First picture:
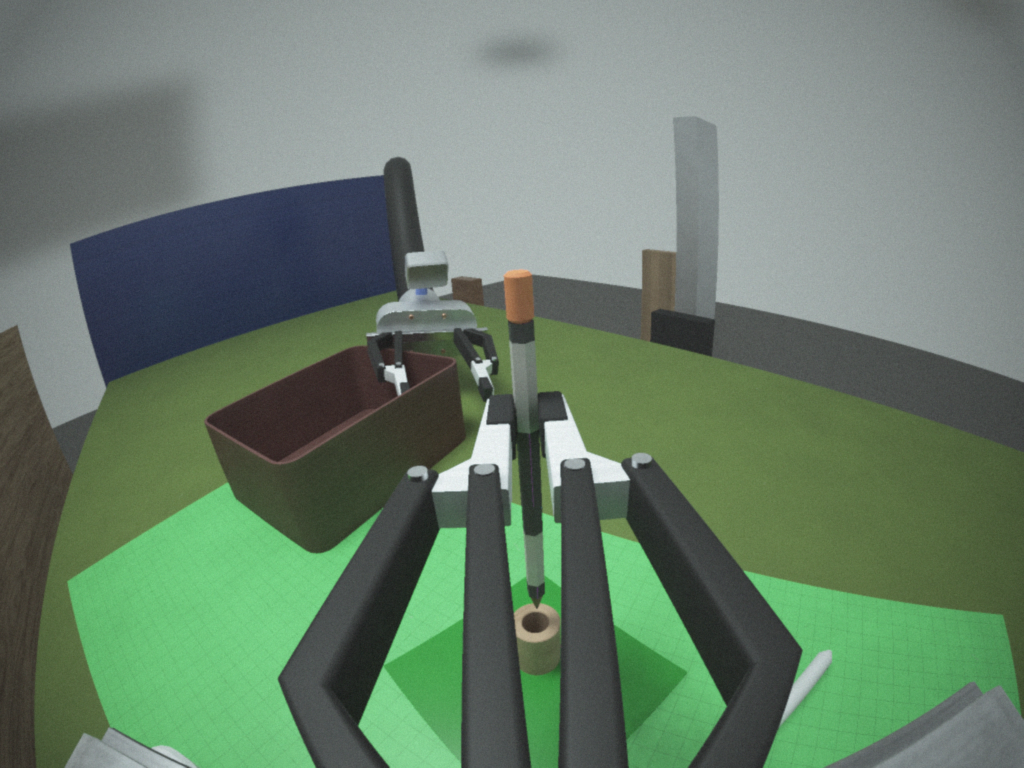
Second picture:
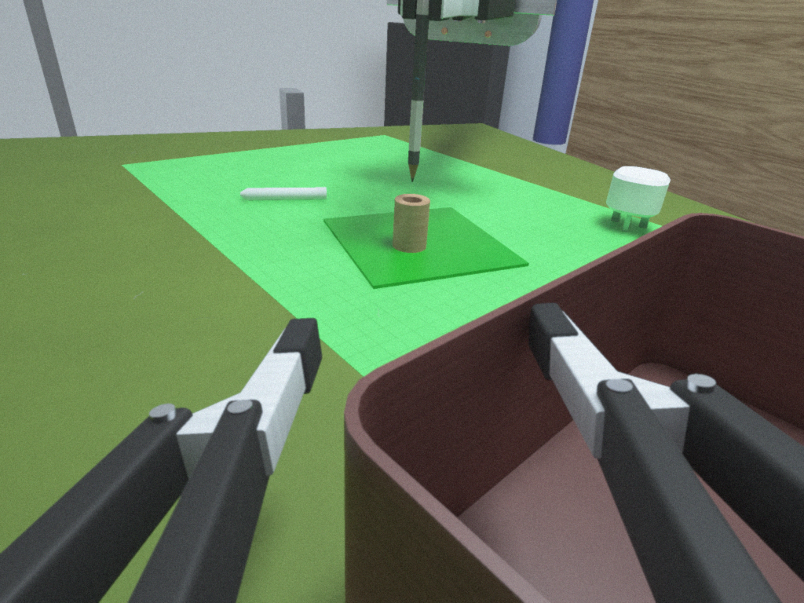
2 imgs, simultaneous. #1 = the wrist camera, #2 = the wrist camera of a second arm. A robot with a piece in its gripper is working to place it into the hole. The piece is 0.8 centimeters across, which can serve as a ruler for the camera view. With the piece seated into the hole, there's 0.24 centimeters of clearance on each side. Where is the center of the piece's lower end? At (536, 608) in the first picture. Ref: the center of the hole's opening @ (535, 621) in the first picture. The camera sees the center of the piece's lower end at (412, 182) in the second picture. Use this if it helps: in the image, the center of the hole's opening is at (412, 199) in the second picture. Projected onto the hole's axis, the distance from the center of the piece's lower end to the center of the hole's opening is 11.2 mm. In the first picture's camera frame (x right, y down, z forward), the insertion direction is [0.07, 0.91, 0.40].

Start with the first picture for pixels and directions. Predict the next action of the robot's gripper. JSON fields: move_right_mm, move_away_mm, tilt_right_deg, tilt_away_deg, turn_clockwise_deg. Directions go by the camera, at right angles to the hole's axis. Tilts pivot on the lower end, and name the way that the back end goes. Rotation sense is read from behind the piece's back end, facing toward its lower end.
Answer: {"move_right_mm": -1.0, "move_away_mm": 0.3, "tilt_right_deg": 0, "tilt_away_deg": 0, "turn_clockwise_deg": 0}
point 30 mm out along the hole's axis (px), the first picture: (533, 581)
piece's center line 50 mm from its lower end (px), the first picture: (532, 529)
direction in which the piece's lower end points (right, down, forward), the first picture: [0.07, 0.91, 0.40]
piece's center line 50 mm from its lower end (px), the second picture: (417, 99)
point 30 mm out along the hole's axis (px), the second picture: (415, 152)
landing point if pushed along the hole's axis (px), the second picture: (411, 198)
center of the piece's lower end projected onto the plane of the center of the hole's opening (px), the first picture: (537, 622)

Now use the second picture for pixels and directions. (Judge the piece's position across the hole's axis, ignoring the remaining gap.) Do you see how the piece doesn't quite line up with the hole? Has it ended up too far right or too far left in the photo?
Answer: It's ended up too far left.

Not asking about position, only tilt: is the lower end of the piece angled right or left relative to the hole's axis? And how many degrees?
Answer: 0°
